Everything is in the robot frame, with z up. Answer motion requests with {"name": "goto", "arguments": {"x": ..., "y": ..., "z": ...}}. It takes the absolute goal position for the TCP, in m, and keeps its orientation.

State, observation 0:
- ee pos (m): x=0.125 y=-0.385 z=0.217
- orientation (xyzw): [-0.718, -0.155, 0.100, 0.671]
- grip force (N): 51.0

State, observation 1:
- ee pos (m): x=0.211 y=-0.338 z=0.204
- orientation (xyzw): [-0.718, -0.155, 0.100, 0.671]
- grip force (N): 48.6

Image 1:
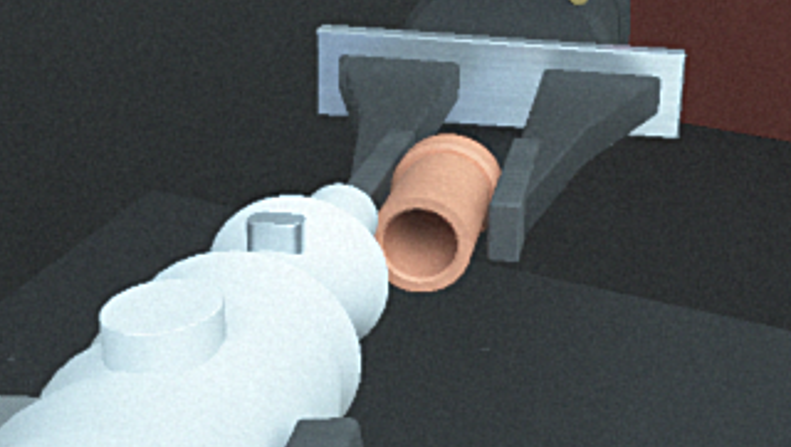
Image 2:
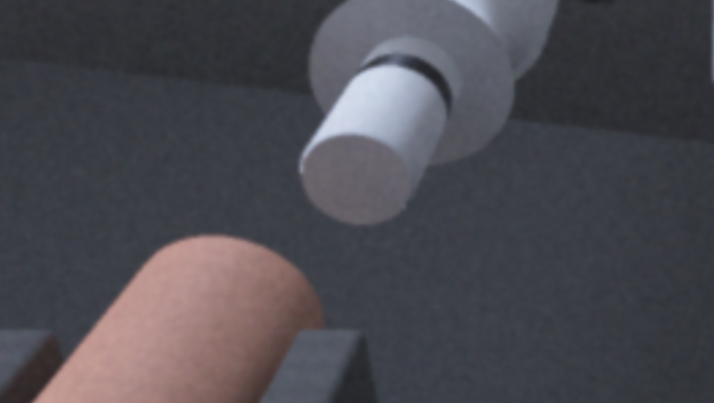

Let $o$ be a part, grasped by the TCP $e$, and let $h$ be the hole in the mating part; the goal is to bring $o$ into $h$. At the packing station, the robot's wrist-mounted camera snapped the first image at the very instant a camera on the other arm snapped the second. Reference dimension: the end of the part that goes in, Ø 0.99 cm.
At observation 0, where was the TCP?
x=0.125 y=-0.385 z=0.217
